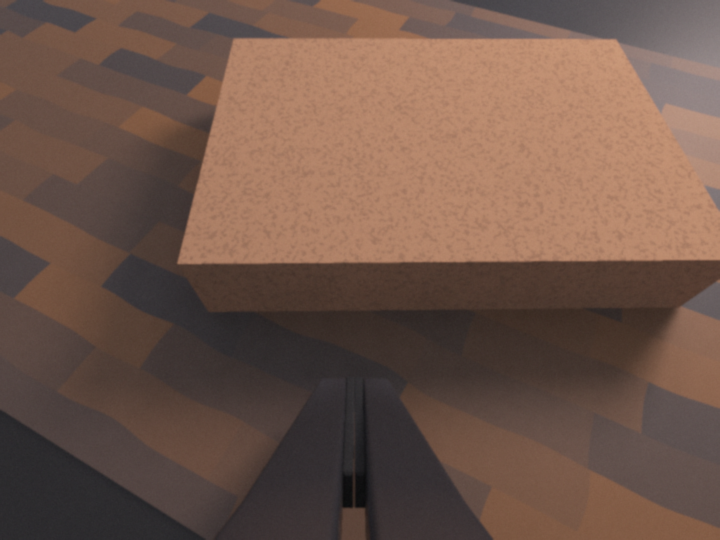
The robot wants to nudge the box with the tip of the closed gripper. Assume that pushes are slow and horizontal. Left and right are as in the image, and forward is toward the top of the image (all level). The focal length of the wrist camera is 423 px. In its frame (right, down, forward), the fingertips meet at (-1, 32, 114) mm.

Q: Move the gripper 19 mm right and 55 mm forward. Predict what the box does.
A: It slides along with almost no turn.

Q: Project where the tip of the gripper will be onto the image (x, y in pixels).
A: (411, 227)

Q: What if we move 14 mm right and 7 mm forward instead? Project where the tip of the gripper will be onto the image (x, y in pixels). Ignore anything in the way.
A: (404, 362)
